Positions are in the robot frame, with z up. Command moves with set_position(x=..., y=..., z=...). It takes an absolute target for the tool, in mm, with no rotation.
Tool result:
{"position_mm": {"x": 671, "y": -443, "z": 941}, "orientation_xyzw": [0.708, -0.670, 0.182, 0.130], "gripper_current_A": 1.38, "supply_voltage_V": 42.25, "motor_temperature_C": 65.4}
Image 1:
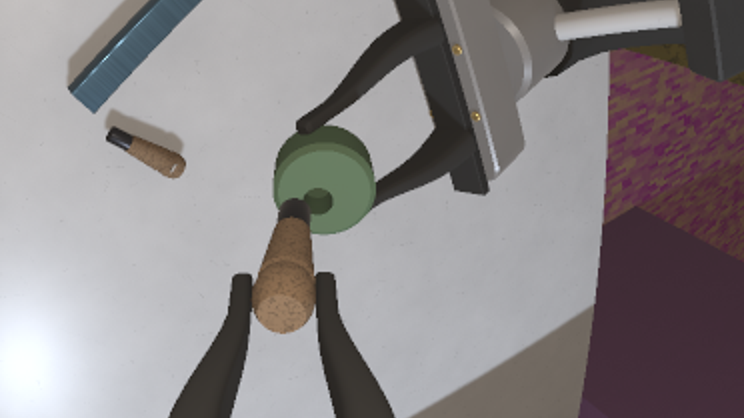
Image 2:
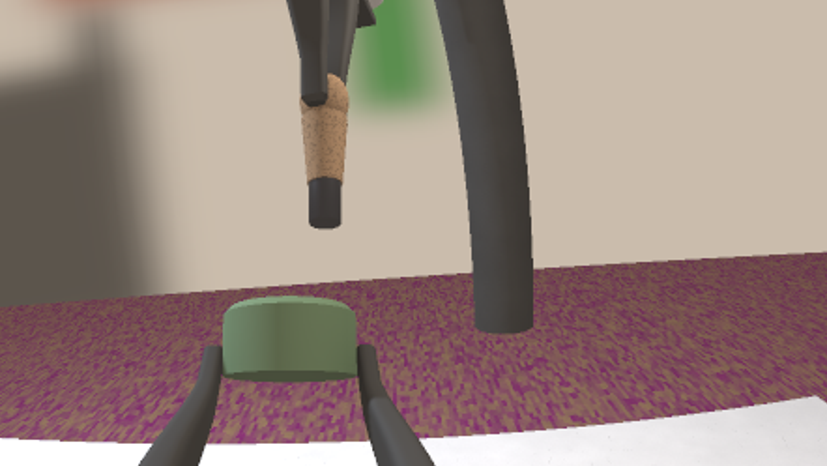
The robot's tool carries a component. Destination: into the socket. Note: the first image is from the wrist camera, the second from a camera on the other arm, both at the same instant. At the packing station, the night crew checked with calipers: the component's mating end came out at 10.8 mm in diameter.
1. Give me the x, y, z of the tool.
{"x": 671, "y": -443, "z": 941}
